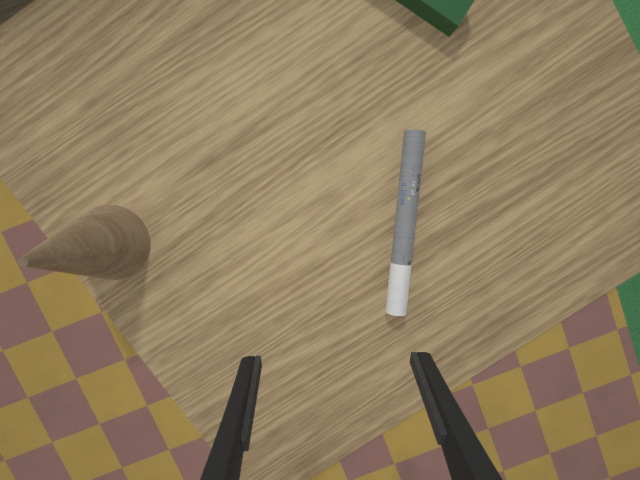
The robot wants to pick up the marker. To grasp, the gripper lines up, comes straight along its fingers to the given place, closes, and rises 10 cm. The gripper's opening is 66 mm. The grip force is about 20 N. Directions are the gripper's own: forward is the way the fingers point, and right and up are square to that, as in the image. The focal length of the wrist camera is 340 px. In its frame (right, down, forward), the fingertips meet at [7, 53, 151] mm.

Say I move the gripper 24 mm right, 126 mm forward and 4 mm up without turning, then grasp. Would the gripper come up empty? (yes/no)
yes

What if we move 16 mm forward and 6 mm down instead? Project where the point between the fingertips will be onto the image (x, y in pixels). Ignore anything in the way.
[333, 342]
